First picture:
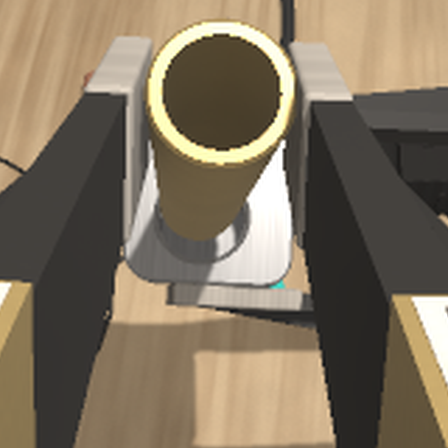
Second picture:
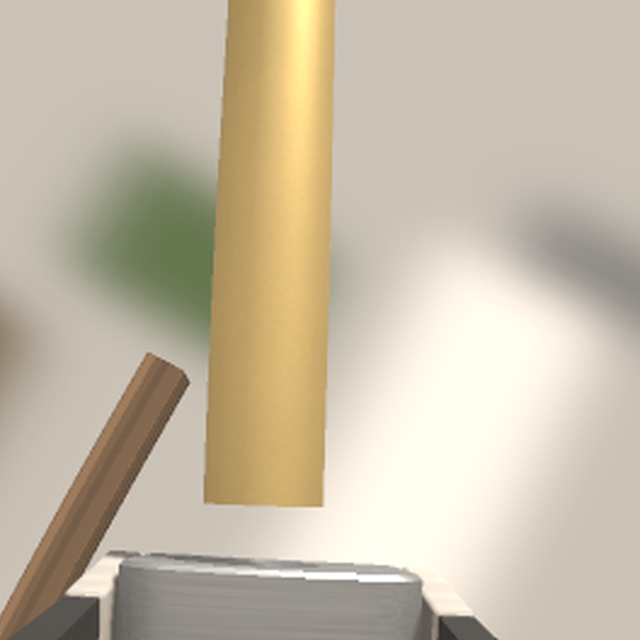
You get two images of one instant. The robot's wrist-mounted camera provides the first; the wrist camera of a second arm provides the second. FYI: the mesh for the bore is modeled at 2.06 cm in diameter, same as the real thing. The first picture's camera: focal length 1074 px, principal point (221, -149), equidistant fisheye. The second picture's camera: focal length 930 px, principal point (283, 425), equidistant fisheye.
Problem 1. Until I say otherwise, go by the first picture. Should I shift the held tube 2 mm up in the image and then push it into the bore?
No. That move goes the wrong way. Move the held tube 2 mm down in the image. Then push it straight in.
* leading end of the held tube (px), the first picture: (198, 202)
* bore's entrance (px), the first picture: (201, 217)
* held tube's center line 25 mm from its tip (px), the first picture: (201, 190)
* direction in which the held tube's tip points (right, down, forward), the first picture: [-0.04, 0.41, 0.91]
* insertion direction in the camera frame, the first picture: [-0.01, 0.43, 0.90]
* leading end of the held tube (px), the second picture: (263, 505)
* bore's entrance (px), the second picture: (243, 561)
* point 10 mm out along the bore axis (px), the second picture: (247, 495)
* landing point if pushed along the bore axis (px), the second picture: (260, 562)
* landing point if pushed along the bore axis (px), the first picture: (199, 206)
